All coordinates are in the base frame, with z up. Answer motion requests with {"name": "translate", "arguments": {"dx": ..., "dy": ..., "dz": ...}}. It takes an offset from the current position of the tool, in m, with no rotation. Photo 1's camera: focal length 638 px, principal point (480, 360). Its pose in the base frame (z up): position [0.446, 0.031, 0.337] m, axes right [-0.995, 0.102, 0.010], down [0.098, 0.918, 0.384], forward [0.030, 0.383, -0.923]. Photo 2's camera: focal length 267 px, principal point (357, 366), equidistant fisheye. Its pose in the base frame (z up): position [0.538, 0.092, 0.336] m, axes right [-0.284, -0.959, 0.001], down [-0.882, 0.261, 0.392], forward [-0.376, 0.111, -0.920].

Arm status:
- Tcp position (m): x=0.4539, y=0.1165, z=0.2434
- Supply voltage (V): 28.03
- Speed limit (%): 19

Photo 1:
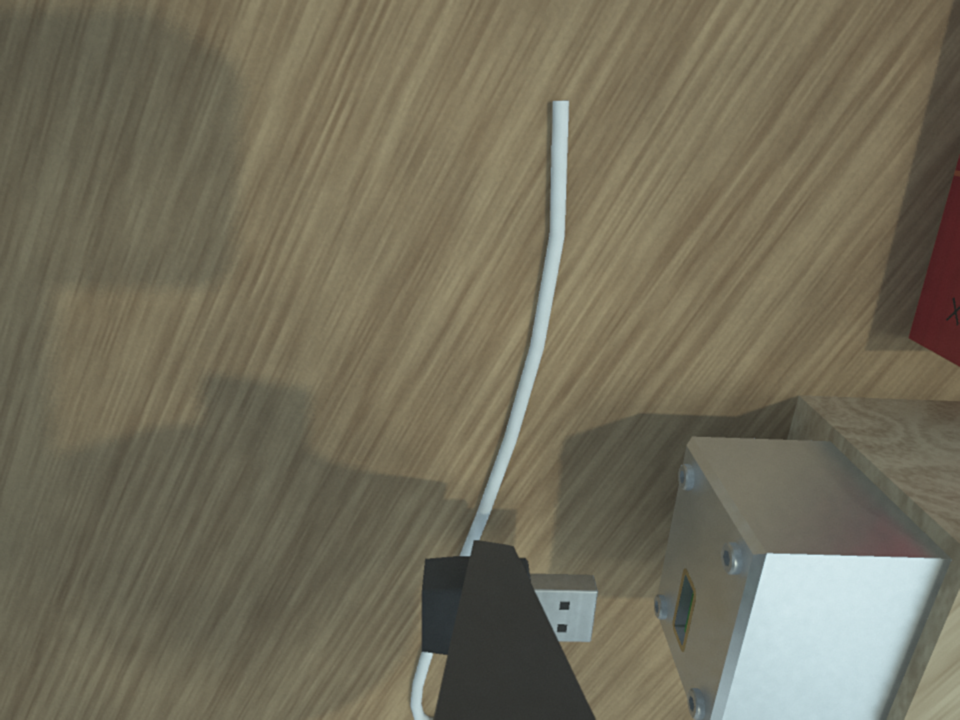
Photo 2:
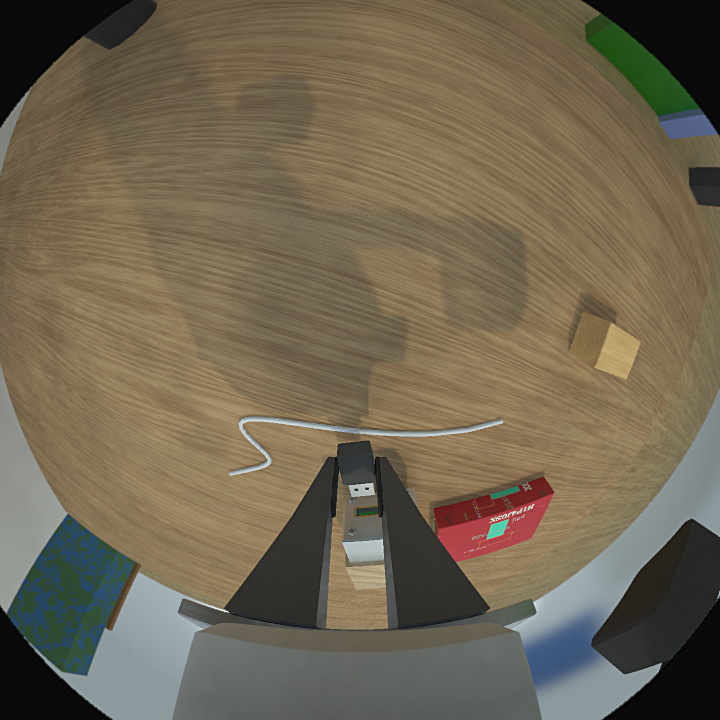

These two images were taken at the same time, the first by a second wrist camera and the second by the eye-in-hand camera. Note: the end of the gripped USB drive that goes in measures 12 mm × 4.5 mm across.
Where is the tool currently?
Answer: x=0.4539, y=0.1165, z=0.2434

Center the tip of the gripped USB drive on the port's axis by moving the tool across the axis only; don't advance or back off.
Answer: {"name": "translate", "arguments": {"dx": 0.0000, "dy": 0.0000, "dz": -0.0002}}
